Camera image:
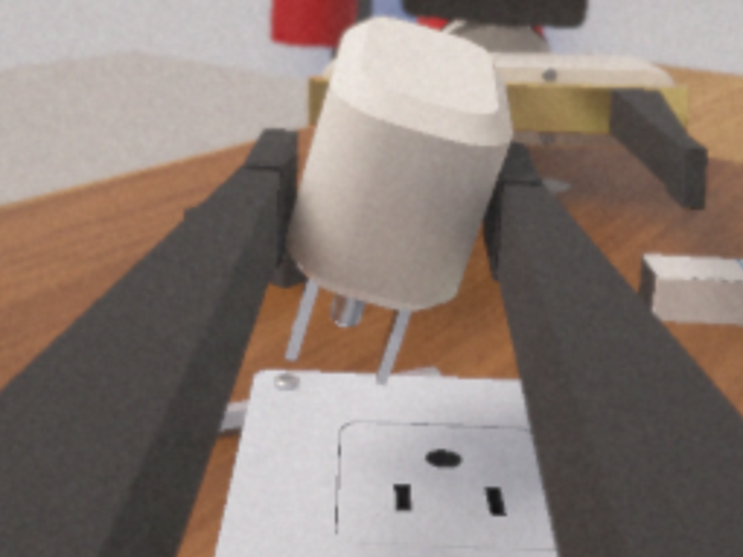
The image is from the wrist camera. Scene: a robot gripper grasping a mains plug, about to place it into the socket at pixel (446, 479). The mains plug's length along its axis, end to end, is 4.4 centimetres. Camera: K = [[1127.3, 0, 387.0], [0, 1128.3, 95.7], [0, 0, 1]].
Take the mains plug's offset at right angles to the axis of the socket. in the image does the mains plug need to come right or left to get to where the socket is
right

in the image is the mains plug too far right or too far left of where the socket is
too far left

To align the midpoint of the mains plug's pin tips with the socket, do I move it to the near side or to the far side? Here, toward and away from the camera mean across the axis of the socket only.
Near side

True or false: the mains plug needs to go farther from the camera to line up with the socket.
False

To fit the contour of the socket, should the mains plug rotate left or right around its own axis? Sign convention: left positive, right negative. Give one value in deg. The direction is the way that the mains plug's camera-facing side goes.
-2

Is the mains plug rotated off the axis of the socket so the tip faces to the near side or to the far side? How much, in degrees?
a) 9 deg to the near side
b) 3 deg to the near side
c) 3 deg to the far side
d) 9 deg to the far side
d

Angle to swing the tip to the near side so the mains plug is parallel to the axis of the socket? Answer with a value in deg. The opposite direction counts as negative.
9

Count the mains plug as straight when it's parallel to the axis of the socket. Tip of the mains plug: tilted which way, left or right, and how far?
13° to the left

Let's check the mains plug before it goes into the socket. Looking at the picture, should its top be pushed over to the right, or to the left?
Left

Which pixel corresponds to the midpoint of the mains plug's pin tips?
(340, 341)

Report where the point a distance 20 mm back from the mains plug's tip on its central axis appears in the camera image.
(379, 219)

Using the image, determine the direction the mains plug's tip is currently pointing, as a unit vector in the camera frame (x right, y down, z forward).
[-0.28, 0.90, 0.34]

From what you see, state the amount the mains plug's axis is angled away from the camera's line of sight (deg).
58

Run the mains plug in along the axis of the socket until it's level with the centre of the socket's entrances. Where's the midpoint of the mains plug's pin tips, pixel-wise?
(334, 456)

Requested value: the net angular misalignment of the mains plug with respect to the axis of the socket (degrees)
16
